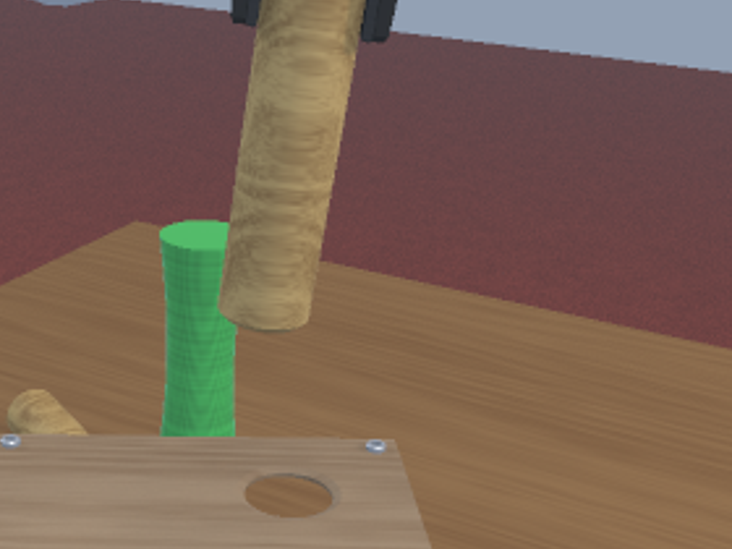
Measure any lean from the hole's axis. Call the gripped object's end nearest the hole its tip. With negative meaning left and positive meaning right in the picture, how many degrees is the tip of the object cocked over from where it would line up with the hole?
-5.4°
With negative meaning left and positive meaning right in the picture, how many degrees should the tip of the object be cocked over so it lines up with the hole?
5.4°
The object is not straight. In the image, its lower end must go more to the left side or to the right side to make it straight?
right
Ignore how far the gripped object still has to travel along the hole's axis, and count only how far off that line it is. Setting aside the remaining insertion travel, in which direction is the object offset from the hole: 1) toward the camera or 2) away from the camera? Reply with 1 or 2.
2
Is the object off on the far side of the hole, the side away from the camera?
Yes
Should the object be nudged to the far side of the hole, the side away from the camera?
No
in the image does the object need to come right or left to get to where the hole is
right
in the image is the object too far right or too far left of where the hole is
too far left
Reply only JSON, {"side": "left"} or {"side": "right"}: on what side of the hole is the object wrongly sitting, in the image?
{"side": "left"}
